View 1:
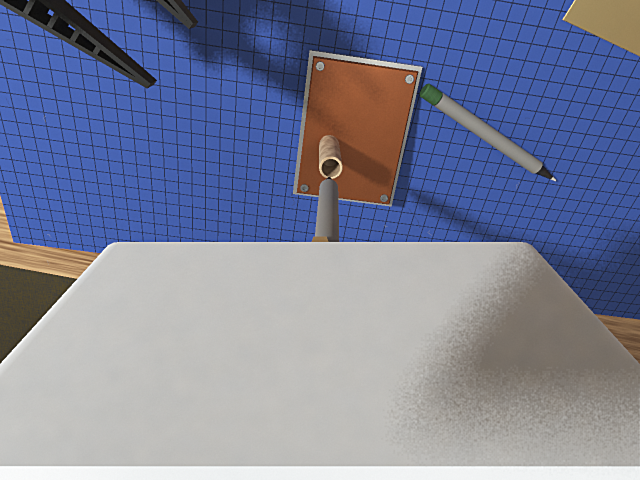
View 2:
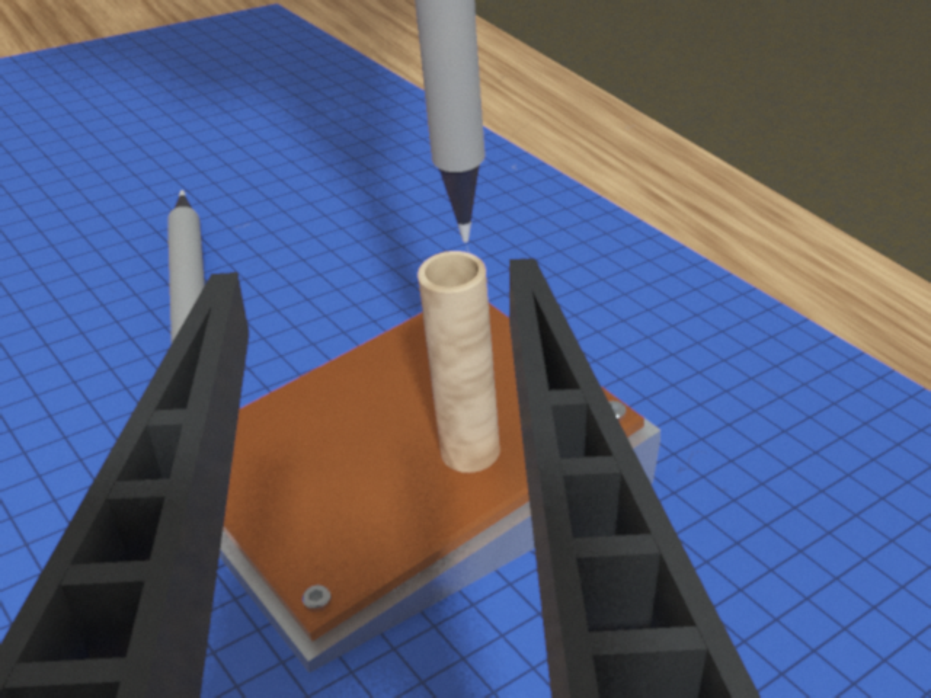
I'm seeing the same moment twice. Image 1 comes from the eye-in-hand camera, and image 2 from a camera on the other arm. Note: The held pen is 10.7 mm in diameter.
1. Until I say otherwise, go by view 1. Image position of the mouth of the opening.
(330, 168)

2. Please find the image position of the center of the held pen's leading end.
(329, 177)

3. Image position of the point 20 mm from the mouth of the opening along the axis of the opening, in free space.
(331, 178)

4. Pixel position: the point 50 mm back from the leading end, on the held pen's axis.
(328, 205)

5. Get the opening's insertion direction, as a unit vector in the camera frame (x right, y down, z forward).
[0.00, -0.44, 0.90]

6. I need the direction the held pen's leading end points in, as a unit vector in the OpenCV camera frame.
[0.03, -0.42, 0.91]

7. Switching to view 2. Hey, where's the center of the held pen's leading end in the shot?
(465, 240)

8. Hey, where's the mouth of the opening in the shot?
(451, 270)

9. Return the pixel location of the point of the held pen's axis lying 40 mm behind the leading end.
(450, 71)

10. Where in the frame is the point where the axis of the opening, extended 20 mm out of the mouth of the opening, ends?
(443, 191)

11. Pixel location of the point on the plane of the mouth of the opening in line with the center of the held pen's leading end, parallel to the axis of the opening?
(467, 264)

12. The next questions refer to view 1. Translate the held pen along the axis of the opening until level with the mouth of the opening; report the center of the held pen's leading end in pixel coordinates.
(329, 173)

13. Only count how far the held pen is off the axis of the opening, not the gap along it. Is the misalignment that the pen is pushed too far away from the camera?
Yes

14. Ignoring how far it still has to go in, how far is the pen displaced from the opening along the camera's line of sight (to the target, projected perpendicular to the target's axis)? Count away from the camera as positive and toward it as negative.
+3.7 mm

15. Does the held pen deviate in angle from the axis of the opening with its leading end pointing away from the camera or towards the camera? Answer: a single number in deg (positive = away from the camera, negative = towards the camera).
2

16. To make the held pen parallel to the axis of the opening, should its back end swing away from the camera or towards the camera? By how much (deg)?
Away, 2°

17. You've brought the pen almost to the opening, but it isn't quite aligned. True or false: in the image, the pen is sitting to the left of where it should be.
True

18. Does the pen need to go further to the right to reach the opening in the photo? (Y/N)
Y

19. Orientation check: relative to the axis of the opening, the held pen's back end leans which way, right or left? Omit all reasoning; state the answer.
Left
